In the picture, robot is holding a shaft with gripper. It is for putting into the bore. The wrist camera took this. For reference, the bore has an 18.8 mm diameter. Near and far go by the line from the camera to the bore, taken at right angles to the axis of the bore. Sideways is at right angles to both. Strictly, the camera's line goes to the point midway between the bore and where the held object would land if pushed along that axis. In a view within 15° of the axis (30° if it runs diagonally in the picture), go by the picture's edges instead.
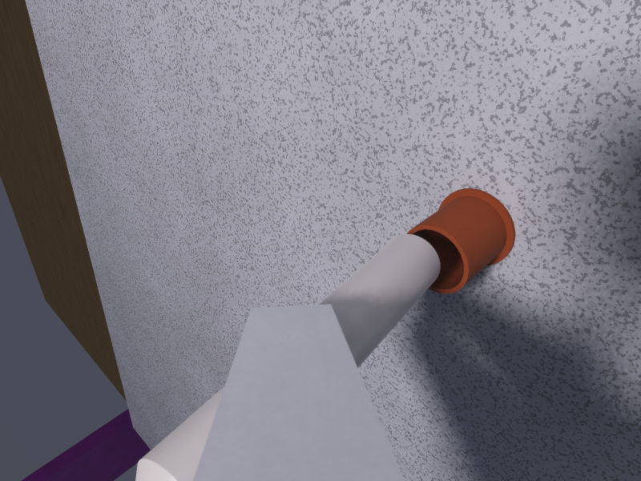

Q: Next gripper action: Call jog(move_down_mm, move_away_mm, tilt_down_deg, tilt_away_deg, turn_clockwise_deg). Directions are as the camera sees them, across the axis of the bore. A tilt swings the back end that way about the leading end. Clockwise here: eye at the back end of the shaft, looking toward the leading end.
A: jog(3.6, -2.4, -5, 8, 0)
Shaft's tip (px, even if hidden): (416, 257)
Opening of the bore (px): (433, 260)
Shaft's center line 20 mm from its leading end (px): (381, 291)
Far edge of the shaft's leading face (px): (403, 268)
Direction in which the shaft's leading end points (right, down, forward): [0.57, -0.41, 0.71]
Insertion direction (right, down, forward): [0.69, -0.41, 0.60]
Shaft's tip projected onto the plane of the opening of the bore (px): (420, 253)
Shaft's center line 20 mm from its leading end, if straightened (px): (371, 291)
